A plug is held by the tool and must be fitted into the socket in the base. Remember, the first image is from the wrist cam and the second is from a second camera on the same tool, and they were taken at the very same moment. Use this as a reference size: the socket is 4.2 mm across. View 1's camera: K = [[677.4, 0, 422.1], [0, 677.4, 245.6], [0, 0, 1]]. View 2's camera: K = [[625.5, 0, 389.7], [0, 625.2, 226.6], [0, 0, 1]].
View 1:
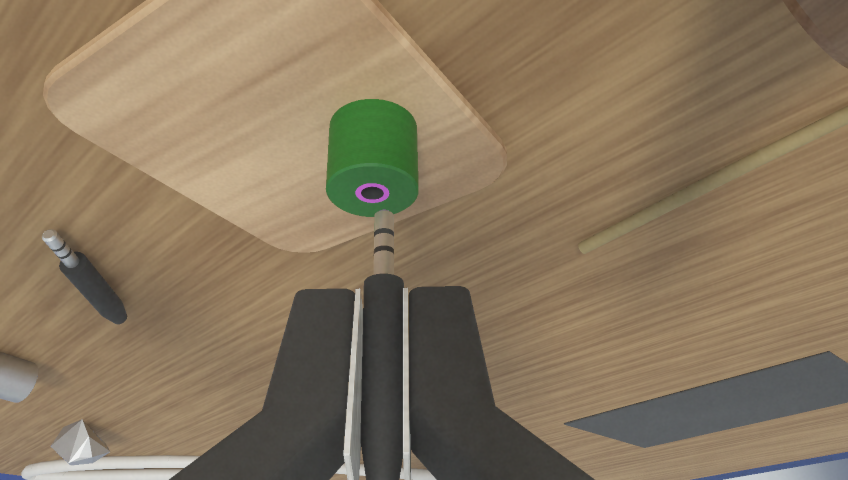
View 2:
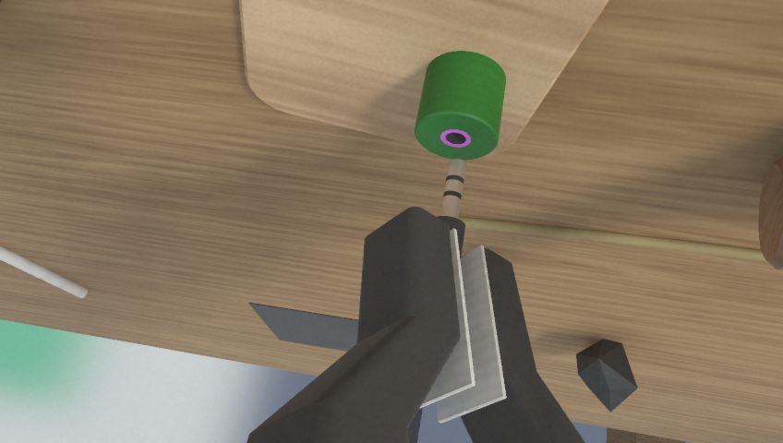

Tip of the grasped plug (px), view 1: (384, 213)
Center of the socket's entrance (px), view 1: (372, 193)
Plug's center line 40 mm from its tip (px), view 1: (383, 438)
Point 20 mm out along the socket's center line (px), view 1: (370, 291)
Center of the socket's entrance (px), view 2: (455, 138)
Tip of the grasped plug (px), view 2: (457, 161)
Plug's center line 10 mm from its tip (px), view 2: (450, 205)
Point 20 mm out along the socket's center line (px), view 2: (441, 228)
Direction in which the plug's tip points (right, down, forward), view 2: [0.18, -0.89, 0.41]
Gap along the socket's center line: 4.1 mm
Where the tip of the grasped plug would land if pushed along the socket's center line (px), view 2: (460, 144)
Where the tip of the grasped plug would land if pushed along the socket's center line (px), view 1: (384, 194)
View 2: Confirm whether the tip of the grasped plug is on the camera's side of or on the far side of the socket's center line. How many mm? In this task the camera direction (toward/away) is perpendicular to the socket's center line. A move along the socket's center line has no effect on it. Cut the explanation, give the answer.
Far side, 1.9 mm
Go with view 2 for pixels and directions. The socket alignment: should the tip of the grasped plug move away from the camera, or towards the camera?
Towards
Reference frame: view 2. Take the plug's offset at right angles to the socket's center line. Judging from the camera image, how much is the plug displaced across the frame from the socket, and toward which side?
1.2 mm toward the right
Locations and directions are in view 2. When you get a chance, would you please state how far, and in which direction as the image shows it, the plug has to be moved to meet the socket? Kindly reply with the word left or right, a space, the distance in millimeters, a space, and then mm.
left 1.2 mm
